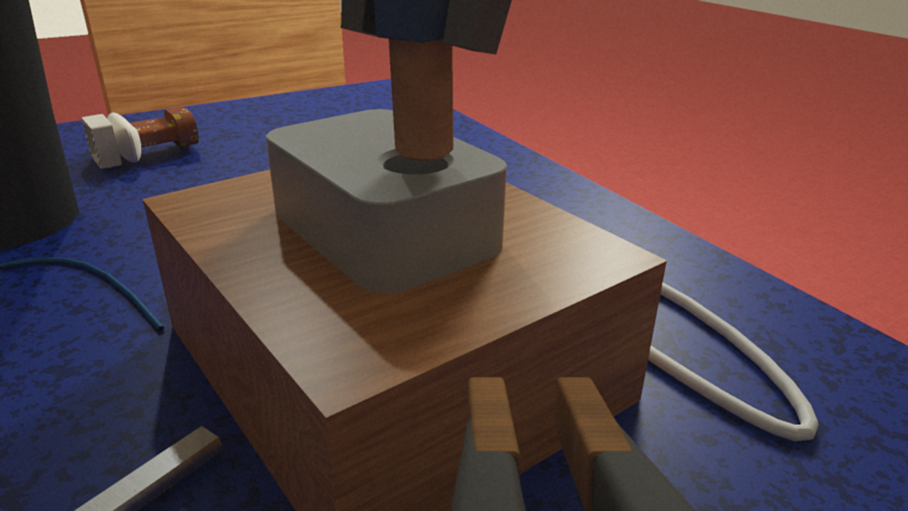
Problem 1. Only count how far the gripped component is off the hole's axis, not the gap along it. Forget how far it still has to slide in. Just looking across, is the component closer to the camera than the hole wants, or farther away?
closer

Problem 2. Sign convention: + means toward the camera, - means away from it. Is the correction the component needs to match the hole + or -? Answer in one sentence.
The correction is -.

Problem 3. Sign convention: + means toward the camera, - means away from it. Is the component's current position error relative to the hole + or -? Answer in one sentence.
The error is +.

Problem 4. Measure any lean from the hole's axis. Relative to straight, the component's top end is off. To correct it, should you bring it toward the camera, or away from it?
away

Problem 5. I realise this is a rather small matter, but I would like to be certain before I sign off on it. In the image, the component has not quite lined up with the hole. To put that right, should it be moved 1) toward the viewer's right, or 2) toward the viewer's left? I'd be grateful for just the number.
2
